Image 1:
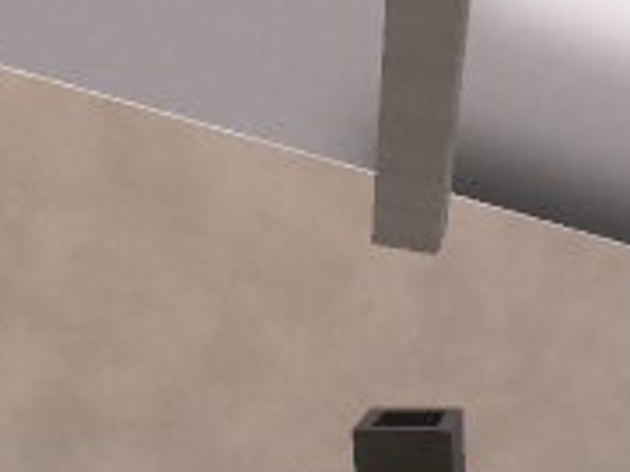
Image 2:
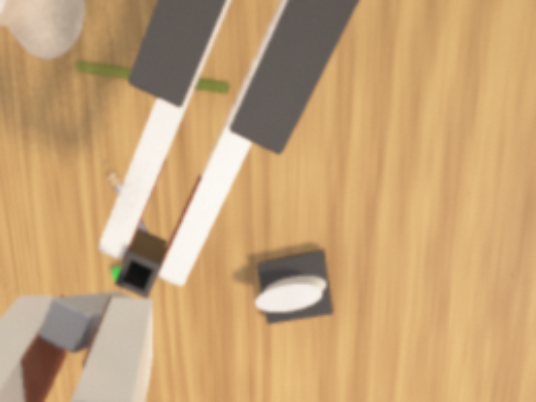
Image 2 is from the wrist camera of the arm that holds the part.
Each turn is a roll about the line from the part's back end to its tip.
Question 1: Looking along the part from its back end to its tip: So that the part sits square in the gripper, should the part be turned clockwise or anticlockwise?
Anticlockwise
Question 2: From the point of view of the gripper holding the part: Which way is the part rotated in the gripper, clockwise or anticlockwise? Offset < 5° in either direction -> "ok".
Clockwise
